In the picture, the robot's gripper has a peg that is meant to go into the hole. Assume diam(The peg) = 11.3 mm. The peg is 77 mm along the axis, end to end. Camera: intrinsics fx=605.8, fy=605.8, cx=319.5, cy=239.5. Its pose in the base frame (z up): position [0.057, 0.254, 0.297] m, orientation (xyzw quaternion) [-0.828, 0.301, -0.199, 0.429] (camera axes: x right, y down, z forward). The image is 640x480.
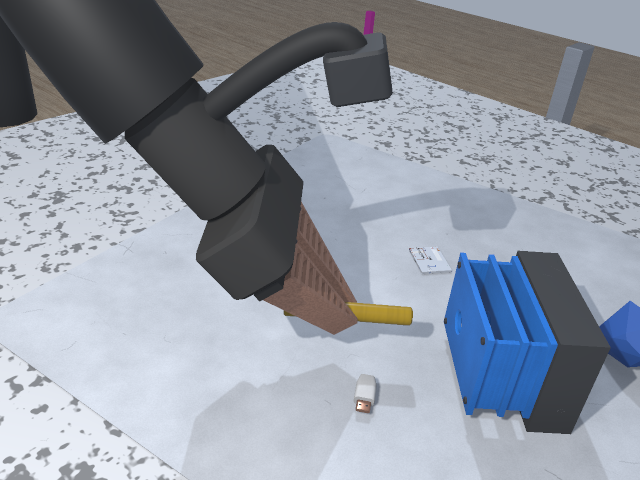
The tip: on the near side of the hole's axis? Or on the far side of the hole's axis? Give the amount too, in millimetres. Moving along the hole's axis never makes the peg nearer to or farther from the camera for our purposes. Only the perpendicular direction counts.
Can't tell exactly from this view: probably between 4.0 mm to the near side and 6.0 mm to the far side. I'd look again from closer, or from another side.
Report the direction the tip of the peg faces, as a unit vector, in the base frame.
[0.71, -0.70, 0.00]
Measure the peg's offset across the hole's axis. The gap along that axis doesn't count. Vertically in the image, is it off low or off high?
High
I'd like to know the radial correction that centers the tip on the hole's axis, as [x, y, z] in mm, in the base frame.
[-2.2, -2.4, 0.7]
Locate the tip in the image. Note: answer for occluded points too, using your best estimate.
(411, 316)
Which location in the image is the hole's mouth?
(458, 321)
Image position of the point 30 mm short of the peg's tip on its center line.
(362, 312)
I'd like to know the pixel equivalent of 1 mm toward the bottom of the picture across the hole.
1.7
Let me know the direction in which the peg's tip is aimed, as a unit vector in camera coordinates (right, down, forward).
[1.00, 0.08, 0.01]
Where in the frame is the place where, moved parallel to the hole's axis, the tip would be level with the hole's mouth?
(457, 319)
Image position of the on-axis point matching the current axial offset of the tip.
(412, 319)
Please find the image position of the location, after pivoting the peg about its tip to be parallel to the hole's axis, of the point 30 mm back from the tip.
(362, 313)
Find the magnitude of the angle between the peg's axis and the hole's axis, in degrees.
2°
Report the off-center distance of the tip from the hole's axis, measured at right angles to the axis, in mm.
3.3 mm
